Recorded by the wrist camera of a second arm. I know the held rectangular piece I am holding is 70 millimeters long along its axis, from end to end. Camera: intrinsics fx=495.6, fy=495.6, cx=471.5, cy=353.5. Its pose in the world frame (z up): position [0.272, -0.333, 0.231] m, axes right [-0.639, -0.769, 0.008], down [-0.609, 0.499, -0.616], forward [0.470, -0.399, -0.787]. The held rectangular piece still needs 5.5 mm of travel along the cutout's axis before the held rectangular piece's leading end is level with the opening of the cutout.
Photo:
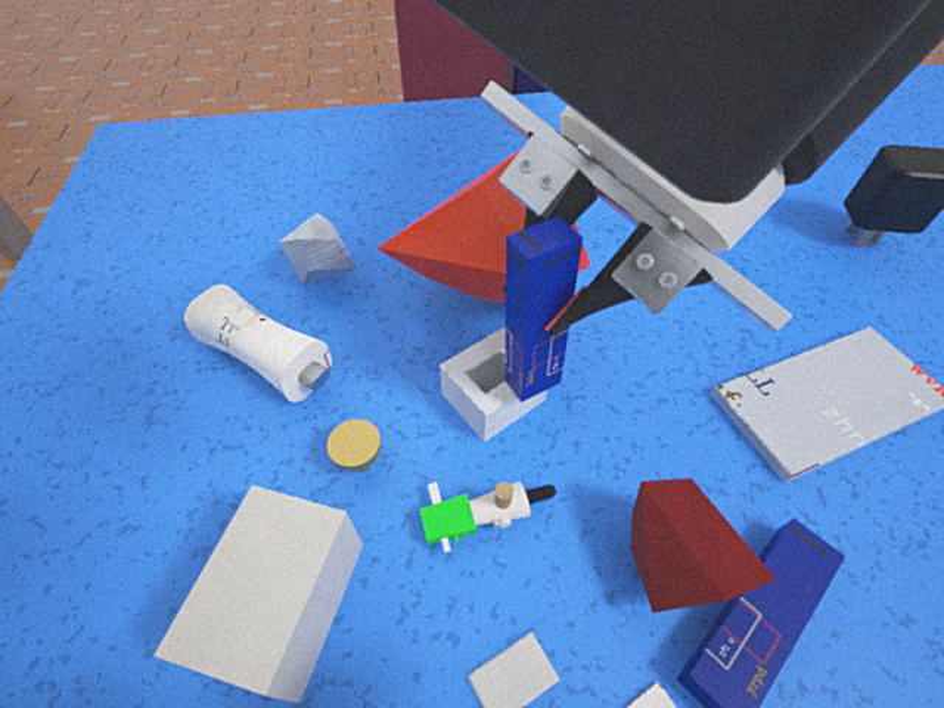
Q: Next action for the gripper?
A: Tilt the held rectangular piece's top 3 degrees right, pivoting on its lower end. Twist it 9 degrees counterclockwise, as seen from its top. Shift the held rectangular piece 16 mm left and 7 mm away from the camera. Then push it straight in.

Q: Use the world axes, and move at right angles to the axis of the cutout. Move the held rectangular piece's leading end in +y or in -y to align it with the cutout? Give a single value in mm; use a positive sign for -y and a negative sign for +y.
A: -6

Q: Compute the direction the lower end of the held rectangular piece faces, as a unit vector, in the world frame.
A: [-0.06, -0.02, -1.00]

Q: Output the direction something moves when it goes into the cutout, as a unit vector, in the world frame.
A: [0.00, 0.00, -1.00]

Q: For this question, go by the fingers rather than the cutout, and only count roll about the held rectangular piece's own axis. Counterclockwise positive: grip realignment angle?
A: +19°

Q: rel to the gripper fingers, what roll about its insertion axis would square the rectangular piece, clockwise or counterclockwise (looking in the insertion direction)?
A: counterclockwise
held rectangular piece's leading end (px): (532, 381)
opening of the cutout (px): (493, 370)
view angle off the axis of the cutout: 36 degrees
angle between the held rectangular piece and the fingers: 50 degrees
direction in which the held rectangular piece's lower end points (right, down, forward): [0.05, 0.64, 0.77]
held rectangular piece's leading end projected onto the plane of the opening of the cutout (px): (531, 389)
